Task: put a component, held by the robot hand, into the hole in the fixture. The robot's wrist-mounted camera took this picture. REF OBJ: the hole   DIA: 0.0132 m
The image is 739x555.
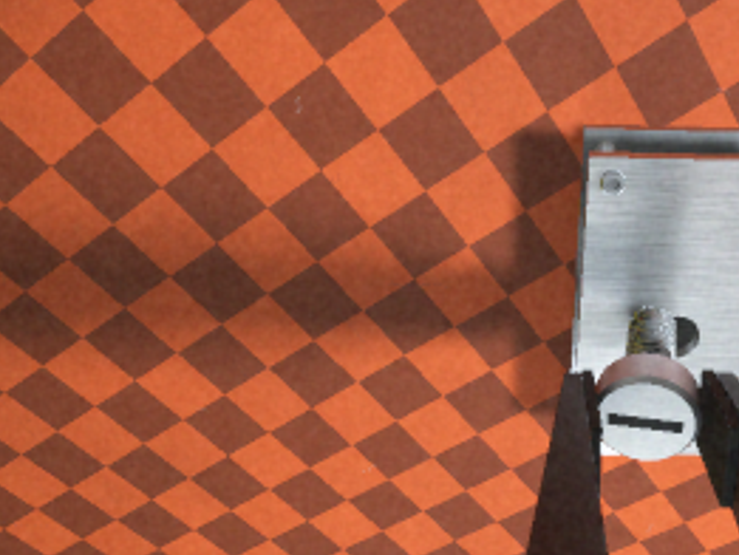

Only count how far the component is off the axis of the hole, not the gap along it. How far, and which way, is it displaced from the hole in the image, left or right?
4.5 mm left
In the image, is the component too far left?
Yes
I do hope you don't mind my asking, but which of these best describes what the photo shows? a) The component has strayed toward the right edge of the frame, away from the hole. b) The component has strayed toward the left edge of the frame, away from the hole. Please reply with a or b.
b
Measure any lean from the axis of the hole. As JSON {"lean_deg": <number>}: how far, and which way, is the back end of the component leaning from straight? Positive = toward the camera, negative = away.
{"lean_deg": 4}
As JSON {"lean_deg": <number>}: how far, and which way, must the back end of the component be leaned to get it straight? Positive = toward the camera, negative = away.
{"lean_deg": -4}
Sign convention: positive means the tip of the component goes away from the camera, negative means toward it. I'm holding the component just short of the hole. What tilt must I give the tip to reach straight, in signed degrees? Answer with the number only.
-4
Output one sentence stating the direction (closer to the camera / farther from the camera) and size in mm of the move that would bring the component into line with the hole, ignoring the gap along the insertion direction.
Move it 6.3 mm farther from the camera.
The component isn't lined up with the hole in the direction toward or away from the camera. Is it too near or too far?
Too near
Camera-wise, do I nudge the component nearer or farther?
farther
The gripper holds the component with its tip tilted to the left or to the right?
The tip is tilted to the right.
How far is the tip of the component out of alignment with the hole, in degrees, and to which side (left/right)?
9 degrees, right
